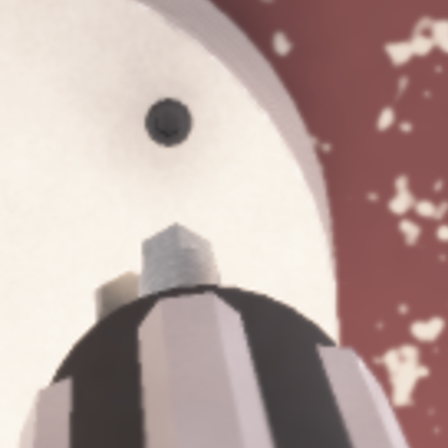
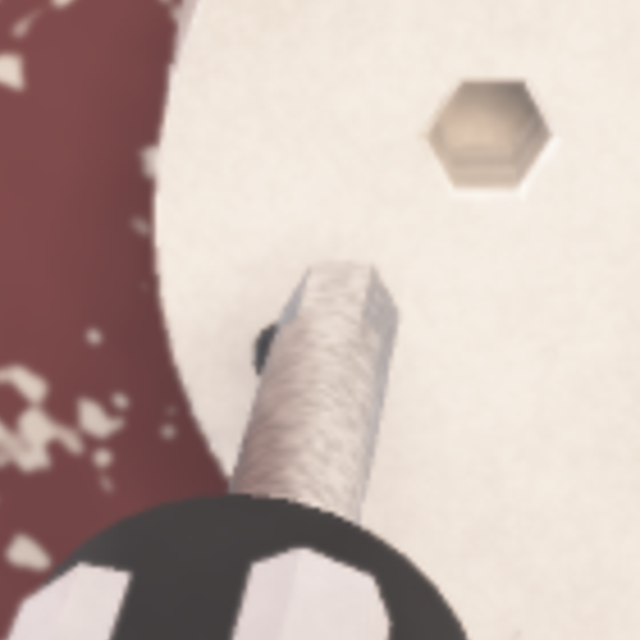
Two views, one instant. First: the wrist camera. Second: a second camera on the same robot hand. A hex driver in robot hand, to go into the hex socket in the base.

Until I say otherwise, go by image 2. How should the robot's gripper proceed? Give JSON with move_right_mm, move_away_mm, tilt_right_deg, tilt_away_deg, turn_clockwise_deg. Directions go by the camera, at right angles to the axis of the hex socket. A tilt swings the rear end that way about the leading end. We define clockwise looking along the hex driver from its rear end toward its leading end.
{"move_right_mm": 10.1, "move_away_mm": -4.5, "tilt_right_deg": 5, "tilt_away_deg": 3, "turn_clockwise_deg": 0}
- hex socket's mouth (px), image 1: (129, 310)
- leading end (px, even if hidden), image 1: (176, 260)
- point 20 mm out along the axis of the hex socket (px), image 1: (112, 369)
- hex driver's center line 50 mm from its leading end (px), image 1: (202, 430)
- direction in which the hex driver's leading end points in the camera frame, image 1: [-0.07, -0.37, 0.92]
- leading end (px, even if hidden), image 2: (342, 308)
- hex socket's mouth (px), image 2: (489, 139)
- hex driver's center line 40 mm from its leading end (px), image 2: (273, 590)
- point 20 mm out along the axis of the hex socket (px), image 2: (502, 256)
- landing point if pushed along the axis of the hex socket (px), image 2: (342, 218)
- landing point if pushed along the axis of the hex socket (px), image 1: (184, 222)
